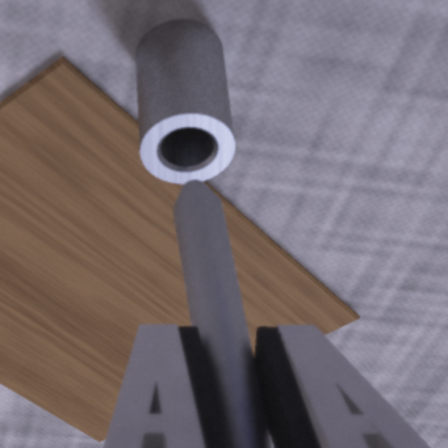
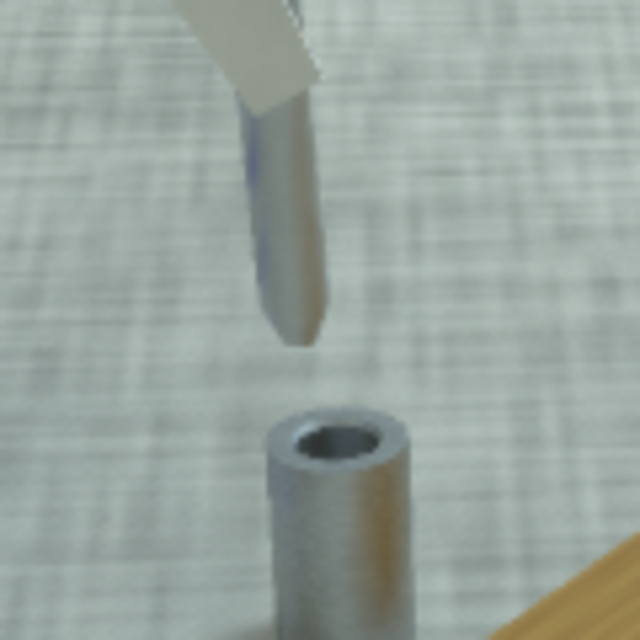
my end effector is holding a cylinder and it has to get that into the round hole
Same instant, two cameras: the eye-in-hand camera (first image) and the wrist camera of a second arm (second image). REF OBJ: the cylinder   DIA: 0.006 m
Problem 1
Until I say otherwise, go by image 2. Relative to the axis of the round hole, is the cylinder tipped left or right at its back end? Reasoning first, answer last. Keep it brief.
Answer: Leading end at (299, 341)
20 mm back along its center line: (276, 119)
If it were straight, that would be at (287, 123)
The difference has a component of 10.9 px left
At about 12.23 px/mm, that's 10.9 / 12.23 = 0.9 mm
Its back end leans asin(0.9 / 20) = 3° that way, so its leading end points right
=> left

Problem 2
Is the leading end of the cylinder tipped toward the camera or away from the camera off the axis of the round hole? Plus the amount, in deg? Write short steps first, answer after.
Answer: If it were straight, the cylinder would be seen about 64° from end-on
It's seen about 67° from end-on
Its back end leans 67 - 64 = 3° away from the camera, so its leading end points toward the camera
=> toward, 3°

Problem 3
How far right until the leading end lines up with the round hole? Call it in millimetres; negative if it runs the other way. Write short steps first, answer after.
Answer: Leading end at (299, 341), round hole at (337, 438)
Gap along the axis ≈ 9.8 mm
Pushed straight in, it lands at (305, 442)
Its miss has a component of 31.9 px left
Scale that way ≈ 11.7 px/mm
Offset = 31.9 / 11.7 = 2.7 mm
=> +2.7

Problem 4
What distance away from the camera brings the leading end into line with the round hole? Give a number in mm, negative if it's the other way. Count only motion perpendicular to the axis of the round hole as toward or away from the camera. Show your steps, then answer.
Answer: Image 2: leading end at (299, 341), round hole at (337, 438)
Image 1: leading end at (193, 188), round hole at (187, 150)
Let g be the gap along the axis, d the offset away from image 2's camera, and s the offset to the right in image 2
s ≈ -2.7 mm
In image 2 it looks 8.5 mm out along the axis: 0.89 g + 0.46 d = 8.5
In image 1 it looks 0.3 mm across the axis (right is positive): 0.96 d - 0.27 s = 0.3
Solving: g = 9.8 mm, d = -0.4 mm
=> +0.4
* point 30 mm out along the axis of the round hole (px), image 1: (203, 331)
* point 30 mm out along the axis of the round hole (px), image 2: (320, 117)
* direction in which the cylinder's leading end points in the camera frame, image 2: [0.02, 0.90, 0.43]
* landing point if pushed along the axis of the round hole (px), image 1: (188, 134)

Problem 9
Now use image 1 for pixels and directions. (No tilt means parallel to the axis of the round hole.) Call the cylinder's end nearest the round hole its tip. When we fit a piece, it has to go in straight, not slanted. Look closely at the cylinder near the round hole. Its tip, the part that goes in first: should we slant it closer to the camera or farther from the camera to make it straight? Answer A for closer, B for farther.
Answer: A

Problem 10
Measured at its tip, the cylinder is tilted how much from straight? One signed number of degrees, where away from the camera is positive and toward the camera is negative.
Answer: +2°

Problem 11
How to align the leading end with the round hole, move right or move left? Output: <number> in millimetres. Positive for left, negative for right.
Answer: +0.3
